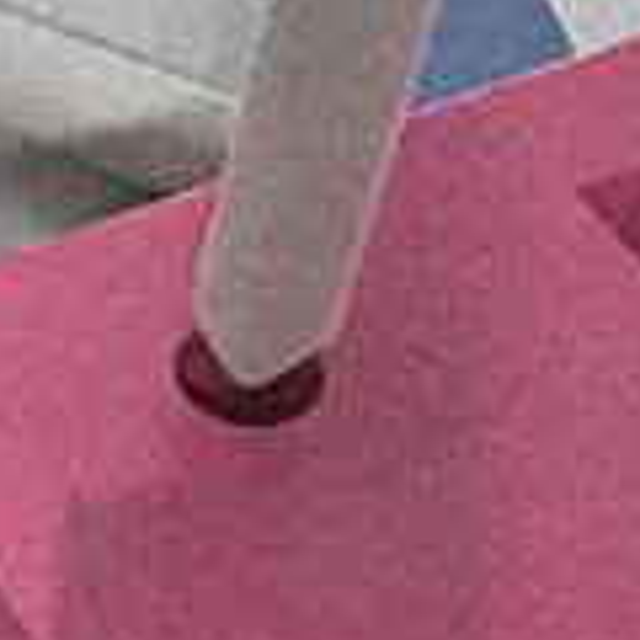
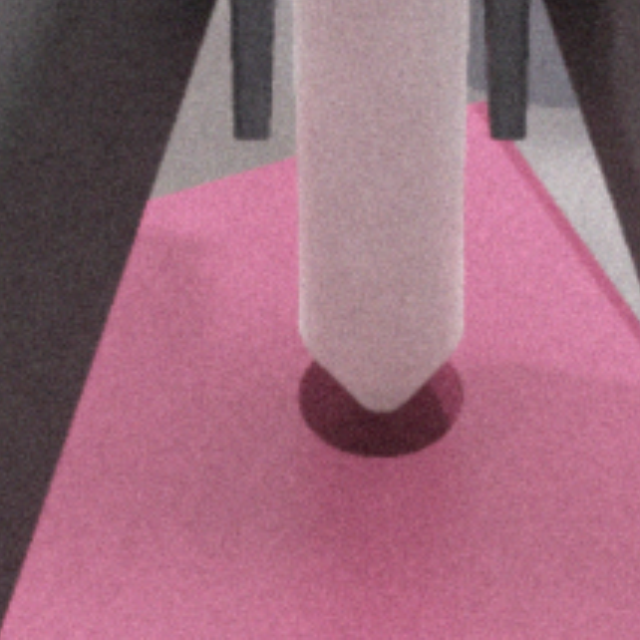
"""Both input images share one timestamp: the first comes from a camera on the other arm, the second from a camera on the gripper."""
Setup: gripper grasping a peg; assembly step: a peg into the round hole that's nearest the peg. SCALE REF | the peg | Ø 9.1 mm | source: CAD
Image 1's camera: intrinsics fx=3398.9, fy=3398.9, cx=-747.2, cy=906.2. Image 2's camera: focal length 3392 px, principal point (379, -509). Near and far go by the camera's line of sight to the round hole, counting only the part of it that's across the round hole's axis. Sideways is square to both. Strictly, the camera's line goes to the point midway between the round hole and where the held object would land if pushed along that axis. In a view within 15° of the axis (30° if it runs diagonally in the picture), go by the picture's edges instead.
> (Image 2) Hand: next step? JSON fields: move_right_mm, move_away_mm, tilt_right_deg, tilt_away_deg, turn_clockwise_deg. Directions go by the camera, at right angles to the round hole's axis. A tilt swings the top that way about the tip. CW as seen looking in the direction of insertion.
{"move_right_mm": -0.1, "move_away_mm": 0.0, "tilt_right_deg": 0, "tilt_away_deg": 0, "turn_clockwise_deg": 0}

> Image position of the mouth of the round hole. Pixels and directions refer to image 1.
(248, 372)

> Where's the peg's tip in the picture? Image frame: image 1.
(249, 369)

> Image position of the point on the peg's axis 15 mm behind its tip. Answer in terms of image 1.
(299, 191)

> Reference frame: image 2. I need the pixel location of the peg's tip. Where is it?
(381, 393)

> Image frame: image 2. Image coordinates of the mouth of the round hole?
(380, 395)

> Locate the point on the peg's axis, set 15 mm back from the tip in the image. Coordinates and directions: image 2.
(381, 193)

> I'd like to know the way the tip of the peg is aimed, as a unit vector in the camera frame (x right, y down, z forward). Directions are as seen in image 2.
[0.00, 0.86, 0.52]

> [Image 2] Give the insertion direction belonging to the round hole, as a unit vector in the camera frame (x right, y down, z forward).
[0.00, 0.86, 0.51]

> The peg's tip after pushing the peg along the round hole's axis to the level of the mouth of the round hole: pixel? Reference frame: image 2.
(381, 395)

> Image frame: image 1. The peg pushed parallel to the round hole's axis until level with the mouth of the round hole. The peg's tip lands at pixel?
(248, 371)
